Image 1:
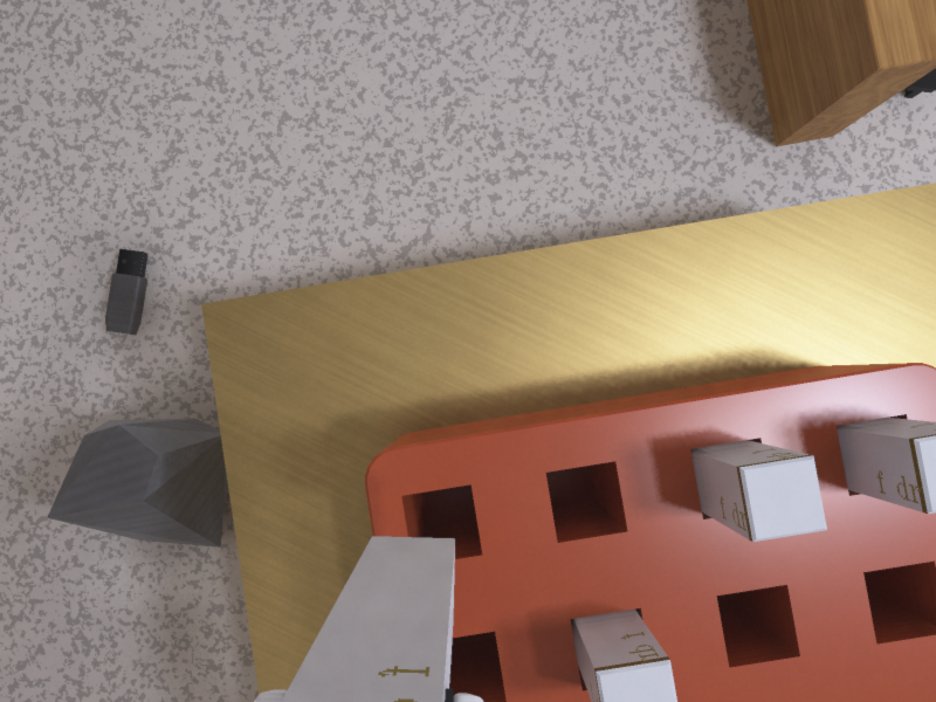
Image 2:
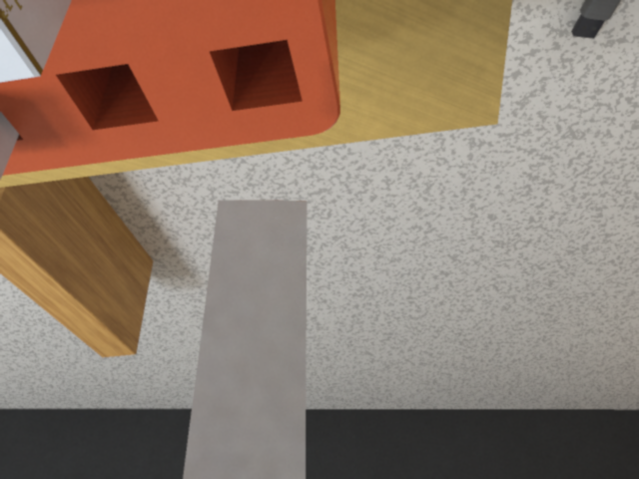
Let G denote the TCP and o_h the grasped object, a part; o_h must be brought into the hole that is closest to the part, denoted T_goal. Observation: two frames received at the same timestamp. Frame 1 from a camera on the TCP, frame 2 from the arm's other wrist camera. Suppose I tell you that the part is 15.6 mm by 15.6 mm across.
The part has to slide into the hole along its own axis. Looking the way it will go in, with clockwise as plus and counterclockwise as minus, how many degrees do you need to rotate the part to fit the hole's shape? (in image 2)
-11°
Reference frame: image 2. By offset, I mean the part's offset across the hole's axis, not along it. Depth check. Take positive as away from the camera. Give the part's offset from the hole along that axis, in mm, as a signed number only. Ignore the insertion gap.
-1
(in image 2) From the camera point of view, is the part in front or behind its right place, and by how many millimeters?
In front, 1 mm
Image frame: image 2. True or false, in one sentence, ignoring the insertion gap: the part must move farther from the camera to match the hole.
True, it must move farther from the camera.
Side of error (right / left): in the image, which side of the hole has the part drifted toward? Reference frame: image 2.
Right
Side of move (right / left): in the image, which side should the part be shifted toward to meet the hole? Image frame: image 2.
Left
